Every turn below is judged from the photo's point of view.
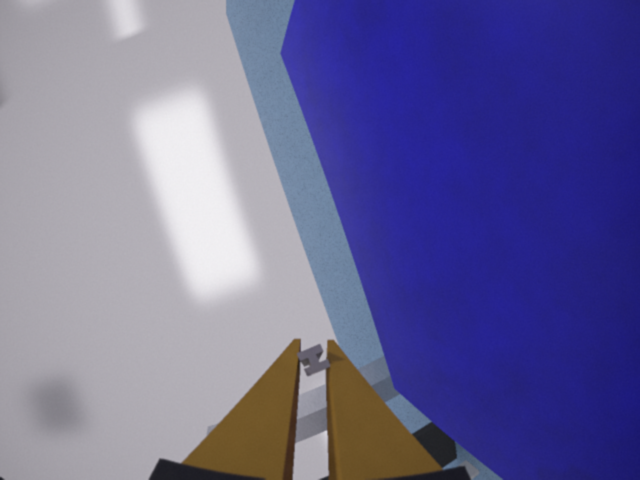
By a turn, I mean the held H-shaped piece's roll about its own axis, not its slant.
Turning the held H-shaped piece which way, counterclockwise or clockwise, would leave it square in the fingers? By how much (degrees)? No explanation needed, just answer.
Clockwise, 25.5°
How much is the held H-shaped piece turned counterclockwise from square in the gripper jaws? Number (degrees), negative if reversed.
25.5
